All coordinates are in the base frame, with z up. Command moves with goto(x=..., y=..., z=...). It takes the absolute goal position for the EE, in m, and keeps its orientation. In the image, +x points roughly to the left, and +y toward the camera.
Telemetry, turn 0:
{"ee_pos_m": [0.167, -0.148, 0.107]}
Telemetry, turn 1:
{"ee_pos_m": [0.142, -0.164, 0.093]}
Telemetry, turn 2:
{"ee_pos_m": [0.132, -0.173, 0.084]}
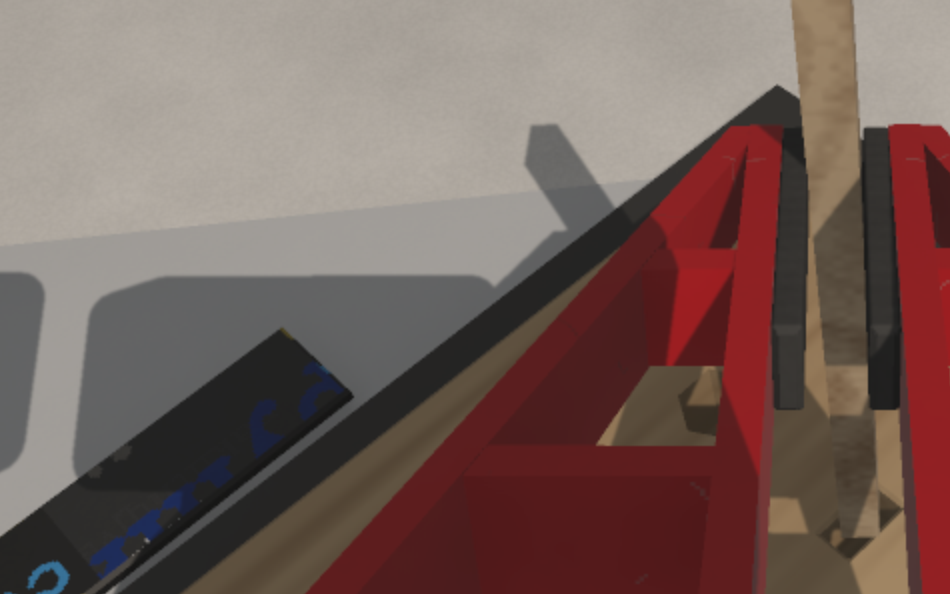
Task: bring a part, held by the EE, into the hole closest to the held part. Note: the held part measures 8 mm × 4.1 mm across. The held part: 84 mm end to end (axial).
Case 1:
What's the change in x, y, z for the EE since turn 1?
[-0.010, -0.009, -0.009]
